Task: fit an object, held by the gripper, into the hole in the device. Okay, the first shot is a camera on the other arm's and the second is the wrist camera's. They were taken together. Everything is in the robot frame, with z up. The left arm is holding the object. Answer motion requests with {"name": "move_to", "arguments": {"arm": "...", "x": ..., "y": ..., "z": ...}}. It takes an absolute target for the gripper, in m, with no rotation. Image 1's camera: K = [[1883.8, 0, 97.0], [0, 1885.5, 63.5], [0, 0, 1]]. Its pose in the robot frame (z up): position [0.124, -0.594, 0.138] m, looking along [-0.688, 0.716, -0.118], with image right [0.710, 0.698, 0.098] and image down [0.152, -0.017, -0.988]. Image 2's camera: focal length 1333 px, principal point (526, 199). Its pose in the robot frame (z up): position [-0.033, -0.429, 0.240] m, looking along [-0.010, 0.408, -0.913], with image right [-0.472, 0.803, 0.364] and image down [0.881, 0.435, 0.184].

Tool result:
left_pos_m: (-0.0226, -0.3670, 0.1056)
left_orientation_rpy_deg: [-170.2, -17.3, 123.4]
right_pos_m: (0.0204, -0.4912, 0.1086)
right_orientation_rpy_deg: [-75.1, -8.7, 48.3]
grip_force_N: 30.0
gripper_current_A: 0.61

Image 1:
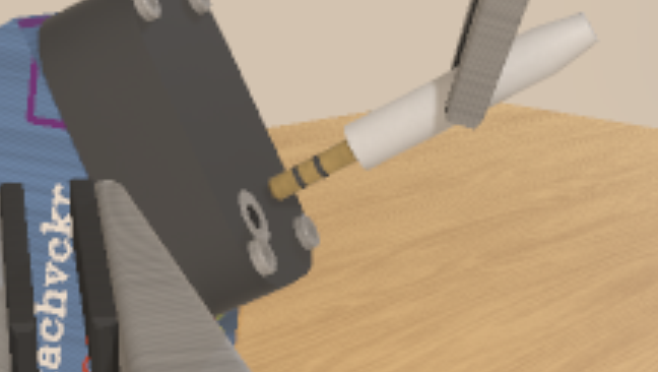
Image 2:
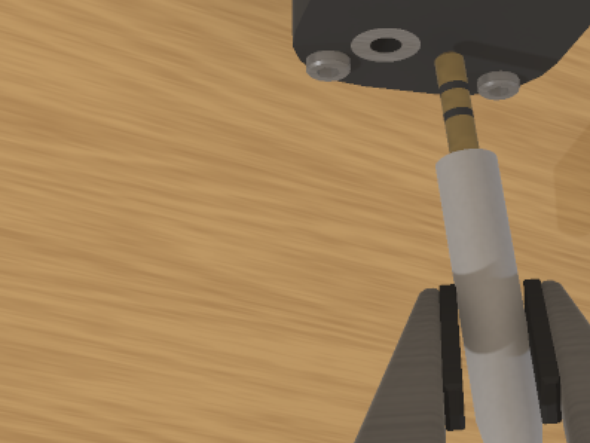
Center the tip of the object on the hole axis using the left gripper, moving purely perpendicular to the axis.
{"name": "move_to", "arguments": {"arm": "left", "x": -0.0189, "y": -0.3730, "z": 0.1037}}
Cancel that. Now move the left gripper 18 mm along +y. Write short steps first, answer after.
Now at (-0.0226, -0.3670, 0.1056)
Move by (0.0000, 0.0180, 0.0000)
x: -0.0226 + 0.0000 = -0.0226
y: -0.3670 + 0.0180 = -0.3490
z: 0.1056 + 0.0000 = 0.1056
Final answer: {"name": "move_to", "arguments": {"arm": "left", "x": -0.0226, "y": -0.3490, "z": 0.1056}}
